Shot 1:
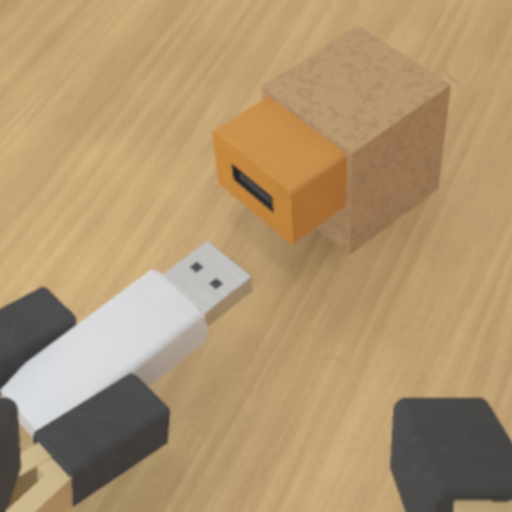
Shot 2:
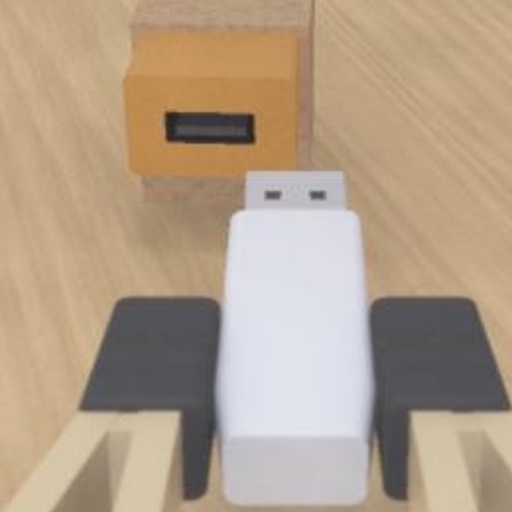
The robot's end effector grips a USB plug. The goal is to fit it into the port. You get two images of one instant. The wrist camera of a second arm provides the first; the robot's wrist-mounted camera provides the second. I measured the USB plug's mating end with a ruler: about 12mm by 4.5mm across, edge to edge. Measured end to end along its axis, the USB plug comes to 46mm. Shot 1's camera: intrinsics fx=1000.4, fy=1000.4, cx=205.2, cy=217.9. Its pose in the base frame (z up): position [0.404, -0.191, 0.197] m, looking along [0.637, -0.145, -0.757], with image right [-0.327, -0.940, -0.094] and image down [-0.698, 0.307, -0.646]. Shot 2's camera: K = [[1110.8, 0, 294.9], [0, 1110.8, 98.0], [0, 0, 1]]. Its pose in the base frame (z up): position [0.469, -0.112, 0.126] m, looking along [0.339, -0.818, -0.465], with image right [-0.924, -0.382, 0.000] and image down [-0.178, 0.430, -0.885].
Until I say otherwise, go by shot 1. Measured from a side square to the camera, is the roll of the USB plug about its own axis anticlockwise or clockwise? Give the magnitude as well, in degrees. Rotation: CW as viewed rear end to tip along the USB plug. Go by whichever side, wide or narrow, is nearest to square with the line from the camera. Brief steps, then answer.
Across its tip, its midline runs from (208, 247) to (253, 283)
Square to the camera, that would run from (210, 239) to (250, 291)
So it's rolled about 32° anticlockwise
Answer: 32 degrees anticlockwise
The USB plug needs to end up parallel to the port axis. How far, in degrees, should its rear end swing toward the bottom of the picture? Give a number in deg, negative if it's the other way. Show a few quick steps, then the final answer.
Tip at (230, 265)
30 mm back along its center line: (101, 364)
If it were straight, that would be at (97, 359)
The difference has a component of 6.7 px toward the bottom of the picture
At about 5.83 px/mm, that's 6.7 / 5.83 = 1.1 mm
Its rear end leans asin(1.1 / 30) = 2° that way, so its tip points toward the top of the picture
Answer: -2
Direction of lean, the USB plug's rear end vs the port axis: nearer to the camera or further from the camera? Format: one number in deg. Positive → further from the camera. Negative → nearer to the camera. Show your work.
Tip at (230, 265)
30 mm back along its center line: (101, 364)
If it were straight, that would be at (97, 359)
The difference has a component of 1.0 px nearer to the camera
At about 1.14 px/mm, that's 1.0 / 1.14 = 0.9 mm
Its rear end leans asin(0.9 / 30) = 2° that way, so its tip points further from the camera
Answer: -2
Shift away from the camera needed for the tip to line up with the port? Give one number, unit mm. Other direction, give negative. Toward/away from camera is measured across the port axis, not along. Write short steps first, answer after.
Shot 1: tip at (230, 265), port at (252, 187)
Shot 2: tip at (295, 185), port at (210, 128)
Let g be the gap along the axis, d the offset away from shot 1's camera, and s the offset downward in shot 1
s ≈ 9.6 mm
In shot 1 it looks 11.2 mm out along the axis: 0.92 g + 0.4 d - 0.01 s = 11.2
In shot 2 it looks 4.5 mm out along the axis: 0.5 g + 0.81 d + 0.31 s = 4.5
Solving: g = 15.7 mm, d = -7.8 mm
Answer: 7.8
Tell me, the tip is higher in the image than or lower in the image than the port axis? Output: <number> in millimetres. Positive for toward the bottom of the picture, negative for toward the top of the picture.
9.6
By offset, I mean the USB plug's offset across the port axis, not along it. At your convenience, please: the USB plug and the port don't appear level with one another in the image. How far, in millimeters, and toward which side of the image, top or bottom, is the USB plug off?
Toward the bottom, 9.6 mm
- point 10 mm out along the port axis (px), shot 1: (212, 214)
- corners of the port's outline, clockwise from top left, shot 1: (231, 162), (272, 196), (273, 213), (232, 179)
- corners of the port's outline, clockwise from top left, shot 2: (163, 111), (255, 113), (255, 144), (165, 142)
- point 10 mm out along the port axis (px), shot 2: (201, 166)
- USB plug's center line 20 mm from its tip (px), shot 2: (295, 285)
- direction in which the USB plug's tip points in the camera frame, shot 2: [0.00, -0.46, 0.89]
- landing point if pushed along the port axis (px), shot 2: (301, 123)
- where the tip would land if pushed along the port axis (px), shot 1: (294, 219)
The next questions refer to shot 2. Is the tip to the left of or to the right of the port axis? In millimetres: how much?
12.1 mm right
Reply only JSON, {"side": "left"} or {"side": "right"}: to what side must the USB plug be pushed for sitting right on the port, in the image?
{"side": "left"}
